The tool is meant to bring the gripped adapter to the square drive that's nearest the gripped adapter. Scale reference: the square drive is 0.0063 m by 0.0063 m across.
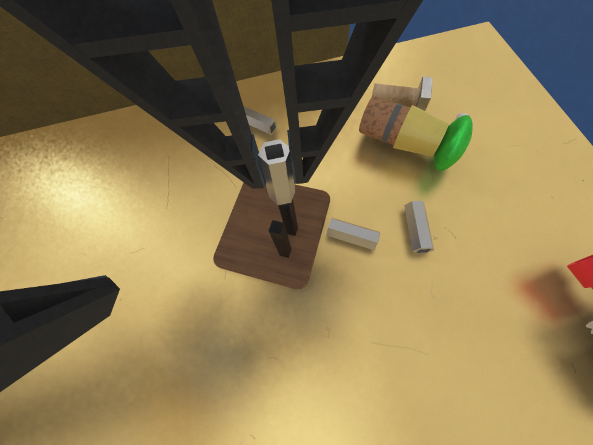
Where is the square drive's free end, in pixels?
[285, 200]
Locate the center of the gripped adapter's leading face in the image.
[282, 194]
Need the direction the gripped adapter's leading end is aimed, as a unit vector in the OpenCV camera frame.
[0.05, 0.44, 0.90]
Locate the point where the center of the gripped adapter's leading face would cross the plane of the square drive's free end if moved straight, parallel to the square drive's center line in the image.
[284, 203]
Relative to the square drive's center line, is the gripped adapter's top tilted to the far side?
Yes
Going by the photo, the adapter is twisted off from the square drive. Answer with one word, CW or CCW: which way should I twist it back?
CW
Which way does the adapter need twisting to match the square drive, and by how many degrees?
Clockwise, 28.5°
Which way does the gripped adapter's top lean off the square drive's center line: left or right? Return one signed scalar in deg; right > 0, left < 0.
1.7
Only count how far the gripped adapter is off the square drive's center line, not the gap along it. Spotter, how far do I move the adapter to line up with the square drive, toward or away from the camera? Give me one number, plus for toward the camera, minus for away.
-1.4 mm
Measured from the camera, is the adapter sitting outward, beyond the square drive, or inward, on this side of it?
Inward
